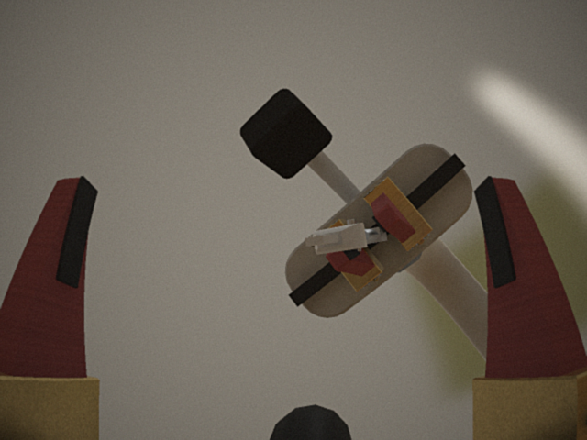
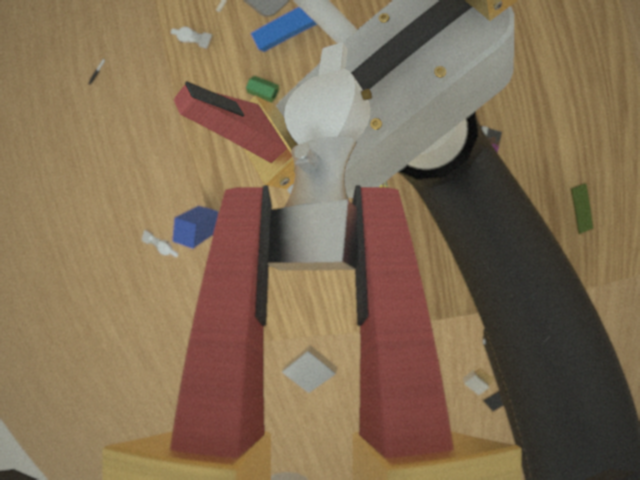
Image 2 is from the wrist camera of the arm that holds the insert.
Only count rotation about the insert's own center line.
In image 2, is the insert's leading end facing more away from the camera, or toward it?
away

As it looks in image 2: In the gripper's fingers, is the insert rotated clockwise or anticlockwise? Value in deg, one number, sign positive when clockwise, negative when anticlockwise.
-31

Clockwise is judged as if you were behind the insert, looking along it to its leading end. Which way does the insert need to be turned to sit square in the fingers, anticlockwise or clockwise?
clockwise
